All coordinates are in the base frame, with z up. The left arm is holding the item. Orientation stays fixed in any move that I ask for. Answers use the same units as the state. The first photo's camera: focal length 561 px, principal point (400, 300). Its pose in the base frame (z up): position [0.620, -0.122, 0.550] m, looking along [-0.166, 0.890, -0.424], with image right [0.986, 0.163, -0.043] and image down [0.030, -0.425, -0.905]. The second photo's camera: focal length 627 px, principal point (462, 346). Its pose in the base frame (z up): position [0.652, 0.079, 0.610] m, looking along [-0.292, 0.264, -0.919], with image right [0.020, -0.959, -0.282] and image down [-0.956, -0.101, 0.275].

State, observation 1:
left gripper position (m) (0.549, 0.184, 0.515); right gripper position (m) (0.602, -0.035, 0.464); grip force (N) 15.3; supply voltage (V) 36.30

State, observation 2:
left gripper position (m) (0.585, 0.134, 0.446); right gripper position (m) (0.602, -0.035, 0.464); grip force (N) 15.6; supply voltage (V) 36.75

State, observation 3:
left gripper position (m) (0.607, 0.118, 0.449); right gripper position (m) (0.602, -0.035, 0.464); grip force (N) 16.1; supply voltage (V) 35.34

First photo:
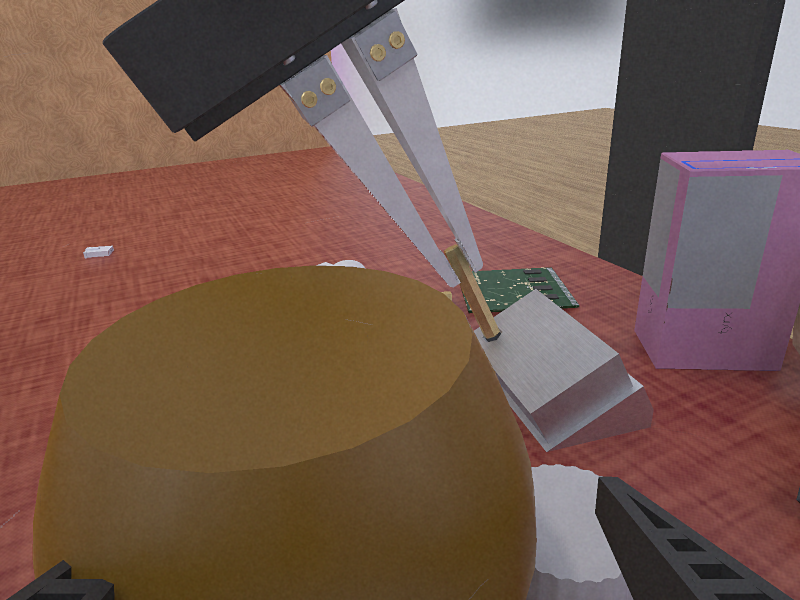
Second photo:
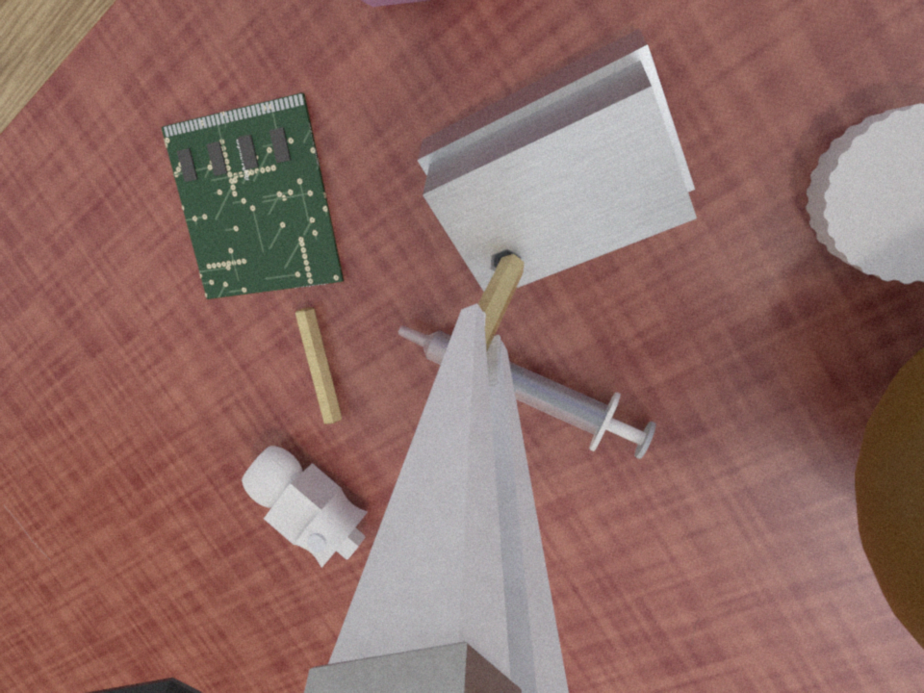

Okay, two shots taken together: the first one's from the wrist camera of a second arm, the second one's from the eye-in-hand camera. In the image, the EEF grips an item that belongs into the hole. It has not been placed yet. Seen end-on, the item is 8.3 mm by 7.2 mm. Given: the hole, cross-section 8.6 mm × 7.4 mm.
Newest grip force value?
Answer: 16.1 N
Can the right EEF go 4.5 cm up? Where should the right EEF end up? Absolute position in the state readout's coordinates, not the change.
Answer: (0.602, -0.035, 0.509)
